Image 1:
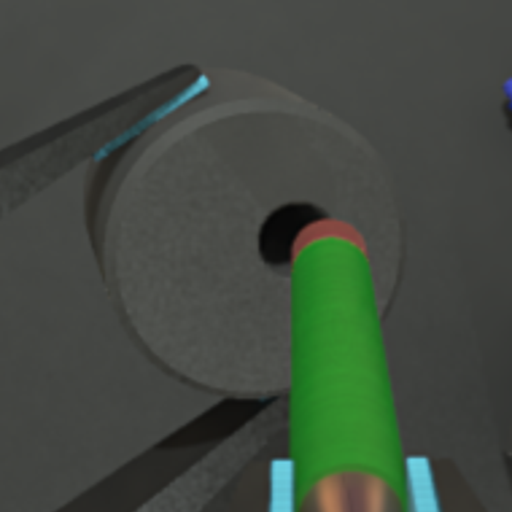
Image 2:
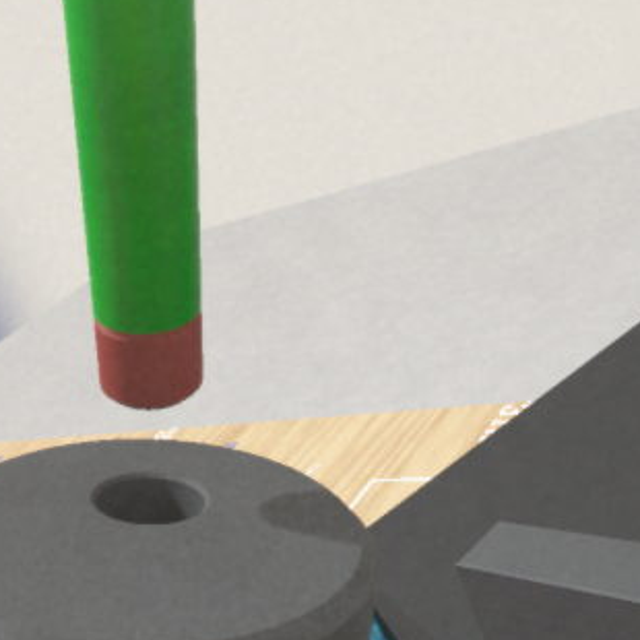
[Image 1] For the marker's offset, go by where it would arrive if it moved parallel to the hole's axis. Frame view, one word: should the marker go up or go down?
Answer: down
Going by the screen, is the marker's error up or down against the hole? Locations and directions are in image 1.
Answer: The error is up on the screen.
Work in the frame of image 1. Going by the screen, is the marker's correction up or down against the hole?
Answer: The correction is down on the screen.
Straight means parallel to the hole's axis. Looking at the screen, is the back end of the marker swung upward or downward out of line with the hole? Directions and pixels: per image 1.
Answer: downward
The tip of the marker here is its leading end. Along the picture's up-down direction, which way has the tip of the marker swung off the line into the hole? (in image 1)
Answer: Upward
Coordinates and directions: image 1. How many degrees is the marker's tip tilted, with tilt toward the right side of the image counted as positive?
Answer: 14°
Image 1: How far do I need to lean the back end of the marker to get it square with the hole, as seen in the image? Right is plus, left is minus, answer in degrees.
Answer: 14°
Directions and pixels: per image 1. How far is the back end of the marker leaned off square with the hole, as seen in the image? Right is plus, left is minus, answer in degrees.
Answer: -14°
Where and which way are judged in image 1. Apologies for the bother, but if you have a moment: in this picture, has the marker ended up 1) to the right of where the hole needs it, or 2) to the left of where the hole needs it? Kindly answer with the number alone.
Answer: 1
